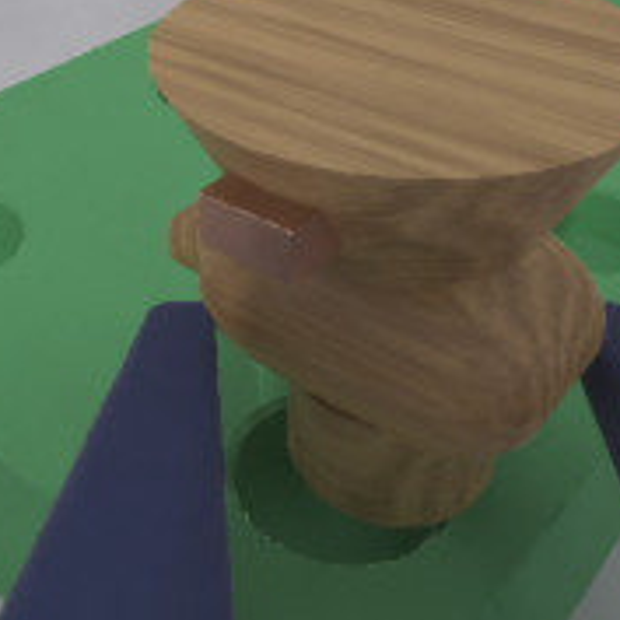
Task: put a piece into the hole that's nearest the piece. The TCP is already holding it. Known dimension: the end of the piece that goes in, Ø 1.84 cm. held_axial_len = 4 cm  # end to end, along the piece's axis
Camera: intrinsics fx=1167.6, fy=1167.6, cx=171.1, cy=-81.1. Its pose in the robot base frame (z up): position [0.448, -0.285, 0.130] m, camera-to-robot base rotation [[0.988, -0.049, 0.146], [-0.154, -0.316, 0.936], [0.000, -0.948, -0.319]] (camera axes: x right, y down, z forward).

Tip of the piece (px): (390, 449)
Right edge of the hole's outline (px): (447, 486)
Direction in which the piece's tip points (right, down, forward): [0.04, 0.95, 0.32]
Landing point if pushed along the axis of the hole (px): (389, 454)
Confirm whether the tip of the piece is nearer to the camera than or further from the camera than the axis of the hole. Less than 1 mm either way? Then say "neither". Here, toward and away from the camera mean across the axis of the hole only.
Further
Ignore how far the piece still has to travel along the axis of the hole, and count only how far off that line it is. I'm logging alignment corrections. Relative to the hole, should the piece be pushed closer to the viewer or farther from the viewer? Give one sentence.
It should be pushed closer to the viewer.
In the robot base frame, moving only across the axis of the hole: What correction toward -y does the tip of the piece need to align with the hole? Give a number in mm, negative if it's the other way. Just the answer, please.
1.1
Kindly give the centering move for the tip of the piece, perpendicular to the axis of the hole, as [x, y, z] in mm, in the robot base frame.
[-5.1, -1.1, 0.0]
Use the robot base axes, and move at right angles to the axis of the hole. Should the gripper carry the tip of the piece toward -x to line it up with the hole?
Yes
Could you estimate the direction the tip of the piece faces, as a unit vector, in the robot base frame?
[0.04, -0.01, -1.00]
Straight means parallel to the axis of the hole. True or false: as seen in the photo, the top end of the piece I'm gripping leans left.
True
